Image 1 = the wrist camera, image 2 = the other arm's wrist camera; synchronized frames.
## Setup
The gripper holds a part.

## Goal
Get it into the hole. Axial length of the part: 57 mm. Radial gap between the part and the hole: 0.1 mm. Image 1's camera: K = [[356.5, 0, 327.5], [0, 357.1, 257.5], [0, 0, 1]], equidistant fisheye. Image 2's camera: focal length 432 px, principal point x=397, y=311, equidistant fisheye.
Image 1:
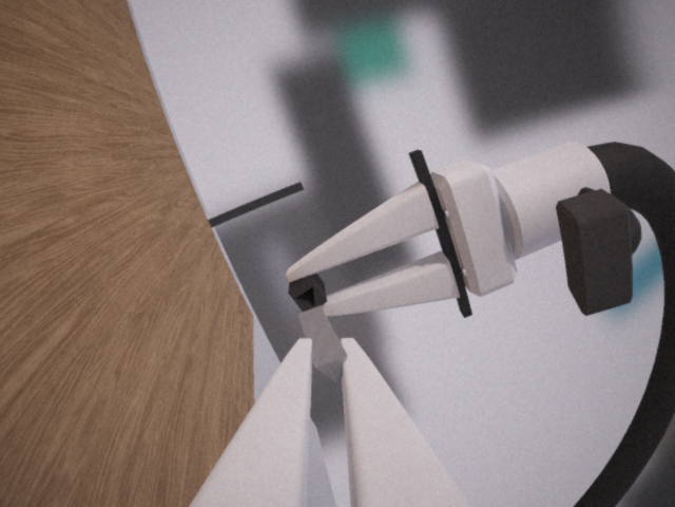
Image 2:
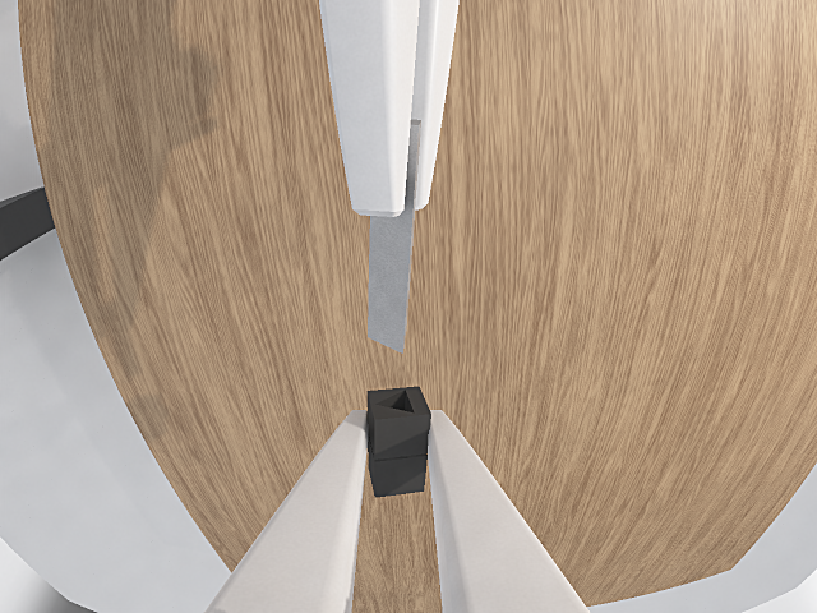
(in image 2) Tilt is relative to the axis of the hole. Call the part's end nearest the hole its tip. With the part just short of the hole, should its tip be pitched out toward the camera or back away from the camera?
Out toward the camera
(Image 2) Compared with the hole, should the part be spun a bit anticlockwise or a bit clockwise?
anticlockwise
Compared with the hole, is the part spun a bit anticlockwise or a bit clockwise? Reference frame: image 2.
clockwise
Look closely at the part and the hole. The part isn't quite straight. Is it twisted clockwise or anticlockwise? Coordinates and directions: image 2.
clockwise
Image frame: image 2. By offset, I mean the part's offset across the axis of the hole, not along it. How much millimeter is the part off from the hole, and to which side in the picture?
2.2 mm to the left
